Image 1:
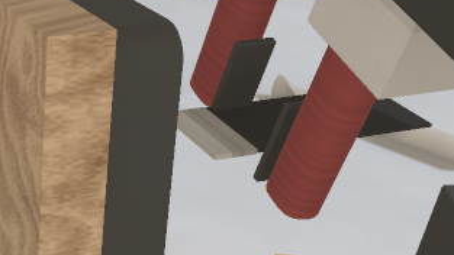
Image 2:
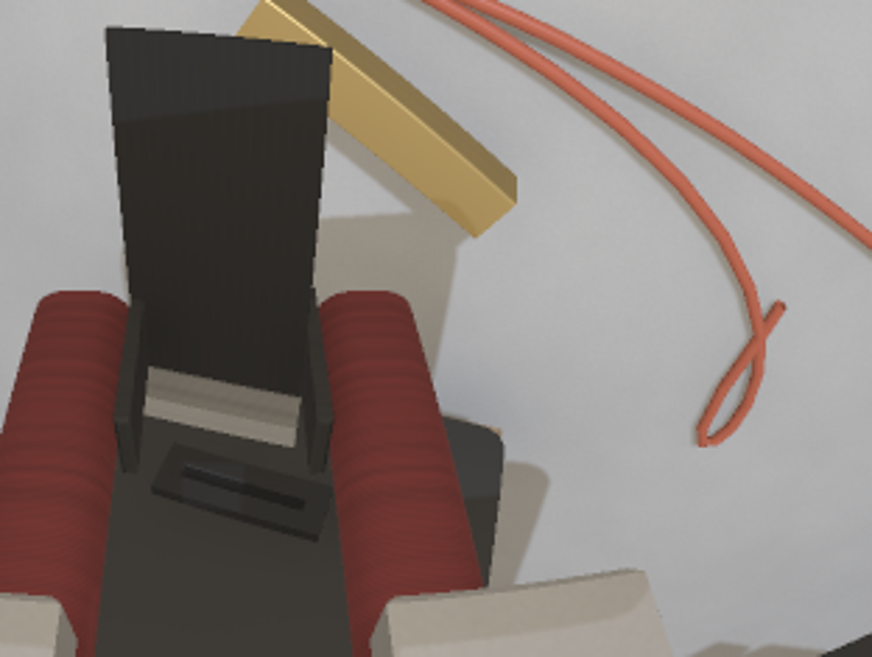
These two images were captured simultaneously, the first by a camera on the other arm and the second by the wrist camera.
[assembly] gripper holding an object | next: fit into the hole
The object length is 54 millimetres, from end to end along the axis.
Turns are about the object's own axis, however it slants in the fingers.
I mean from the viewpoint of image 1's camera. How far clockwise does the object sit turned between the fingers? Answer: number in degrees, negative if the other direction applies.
-16

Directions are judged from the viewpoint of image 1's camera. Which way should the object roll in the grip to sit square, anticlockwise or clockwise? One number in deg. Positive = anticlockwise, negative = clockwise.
-16

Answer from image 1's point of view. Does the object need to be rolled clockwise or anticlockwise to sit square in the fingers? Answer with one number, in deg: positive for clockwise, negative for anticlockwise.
16
